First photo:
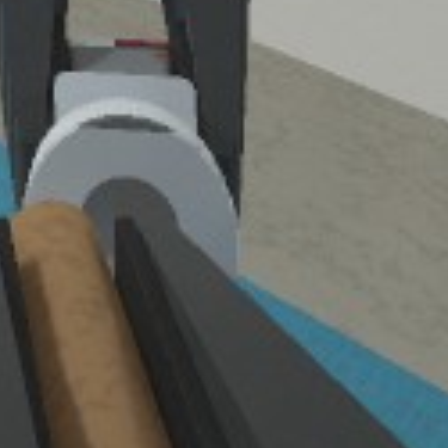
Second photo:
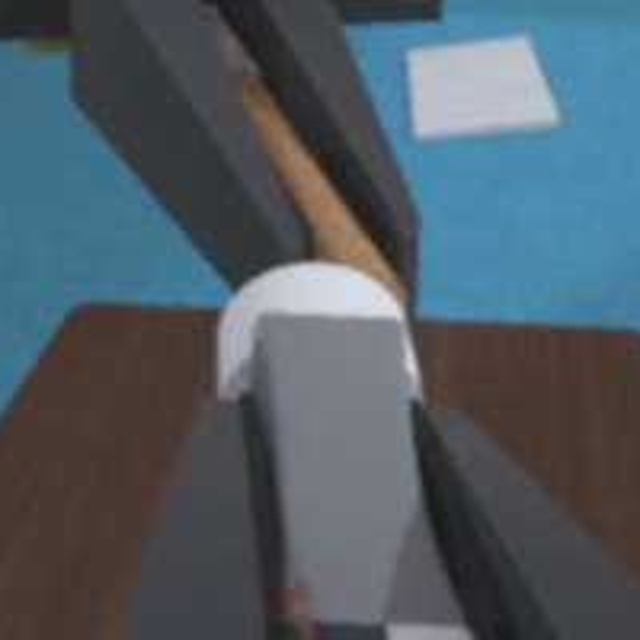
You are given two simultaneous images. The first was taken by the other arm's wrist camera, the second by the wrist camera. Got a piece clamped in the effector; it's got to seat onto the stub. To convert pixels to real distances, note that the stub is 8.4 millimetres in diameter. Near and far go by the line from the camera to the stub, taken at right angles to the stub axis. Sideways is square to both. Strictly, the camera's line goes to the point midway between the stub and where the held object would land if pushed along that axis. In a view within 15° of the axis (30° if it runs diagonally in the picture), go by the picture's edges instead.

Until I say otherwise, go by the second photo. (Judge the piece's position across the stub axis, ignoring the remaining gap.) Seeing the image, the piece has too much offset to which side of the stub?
The left
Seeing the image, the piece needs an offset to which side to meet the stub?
The right
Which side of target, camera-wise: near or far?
Near.
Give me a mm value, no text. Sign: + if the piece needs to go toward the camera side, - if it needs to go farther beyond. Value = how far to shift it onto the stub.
-3.4
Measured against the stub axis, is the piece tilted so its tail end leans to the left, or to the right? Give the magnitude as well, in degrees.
left, 16°
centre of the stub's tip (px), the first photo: (50, 250)
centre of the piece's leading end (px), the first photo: (129, 231)
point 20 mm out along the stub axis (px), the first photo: (22, 139)
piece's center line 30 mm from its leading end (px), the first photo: (122, 149)
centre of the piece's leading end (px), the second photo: (311, 335)
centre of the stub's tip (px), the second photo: (369, 311)
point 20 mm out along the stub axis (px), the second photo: (458, 459)
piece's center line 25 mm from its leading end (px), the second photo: (346, 615)
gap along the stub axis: 2.8 mm
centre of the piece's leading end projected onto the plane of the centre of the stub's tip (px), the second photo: (303, 317)
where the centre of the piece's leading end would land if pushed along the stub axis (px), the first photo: (136, 249)
